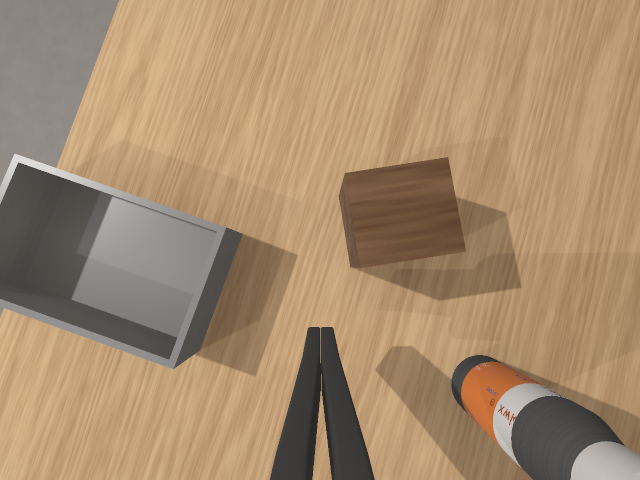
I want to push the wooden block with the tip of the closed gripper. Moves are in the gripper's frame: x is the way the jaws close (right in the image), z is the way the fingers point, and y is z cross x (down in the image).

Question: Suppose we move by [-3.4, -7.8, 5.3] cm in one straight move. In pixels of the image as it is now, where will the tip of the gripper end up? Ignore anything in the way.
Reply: [259, 171]

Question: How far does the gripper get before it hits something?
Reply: All the way
